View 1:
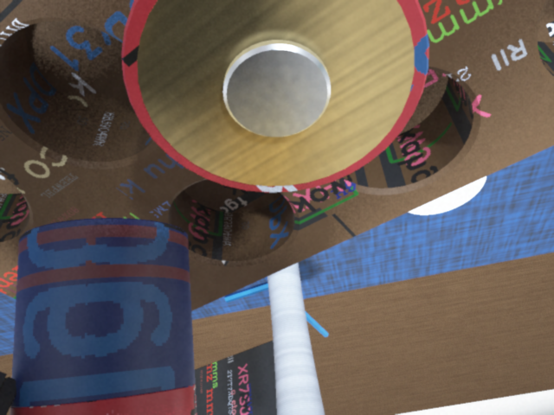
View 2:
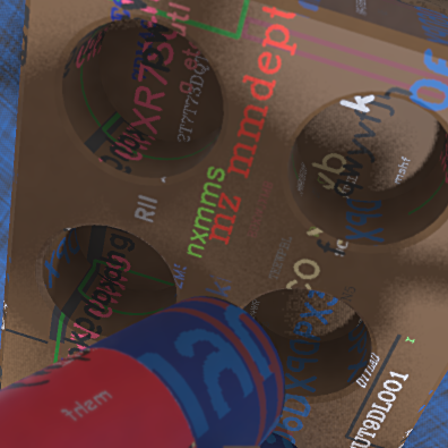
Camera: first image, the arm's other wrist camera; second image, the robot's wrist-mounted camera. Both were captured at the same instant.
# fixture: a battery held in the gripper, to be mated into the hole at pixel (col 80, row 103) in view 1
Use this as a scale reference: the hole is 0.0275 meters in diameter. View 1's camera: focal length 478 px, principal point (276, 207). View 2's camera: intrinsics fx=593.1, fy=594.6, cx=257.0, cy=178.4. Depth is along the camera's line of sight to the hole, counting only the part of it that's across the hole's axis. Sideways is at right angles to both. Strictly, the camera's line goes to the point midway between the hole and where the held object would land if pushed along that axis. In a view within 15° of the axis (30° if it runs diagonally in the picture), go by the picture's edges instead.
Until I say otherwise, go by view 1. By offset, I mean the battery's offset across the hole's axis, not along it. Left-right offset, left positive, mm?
-11 mm

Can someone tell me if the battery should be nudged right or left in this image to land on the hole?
It should be nudged left.

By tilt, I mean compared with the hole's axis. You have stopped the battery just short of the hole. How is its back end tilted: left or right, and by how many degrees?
Right, 16°

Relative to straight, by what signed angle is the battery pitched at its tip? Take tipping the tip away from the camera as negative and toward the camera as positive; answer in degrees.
+22°

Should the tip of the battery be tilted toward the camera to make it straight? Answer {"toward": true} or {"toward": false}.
{"toward": false}

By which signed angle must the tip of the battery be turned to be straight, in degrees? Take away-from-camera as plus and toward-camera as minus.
+22°

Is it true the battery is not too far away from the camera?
No

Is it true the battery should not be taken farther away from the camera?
Yes

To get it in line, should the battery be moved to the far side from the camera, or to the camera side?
To the camera side, 11 mm.
